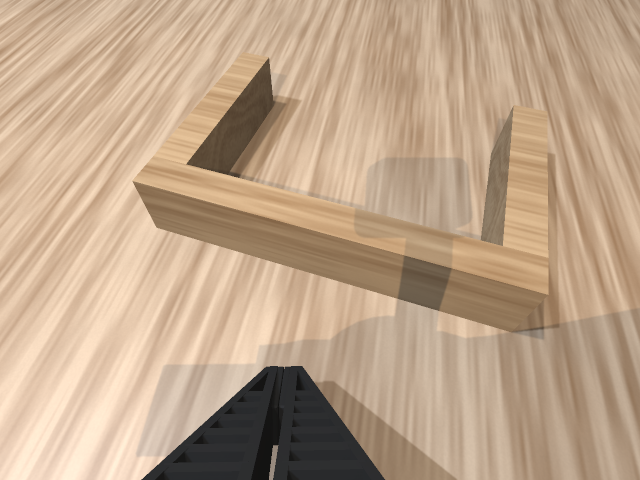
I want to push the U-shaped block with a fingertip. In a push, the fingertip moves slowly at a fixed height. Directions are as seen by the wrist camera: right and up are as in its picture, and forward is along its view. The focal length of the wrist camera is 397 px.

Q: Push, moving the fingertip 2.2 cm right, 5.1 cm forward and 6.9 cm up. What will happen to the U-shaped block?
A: It slides along with almost no turn.

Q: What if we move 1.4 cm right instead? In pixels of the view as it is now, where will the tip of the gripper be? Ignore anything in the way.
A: (325, 384)

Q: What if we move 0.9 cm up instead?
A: (284, 357)

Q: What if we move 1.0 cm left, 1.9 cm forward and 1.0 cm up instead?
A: (262, 340)
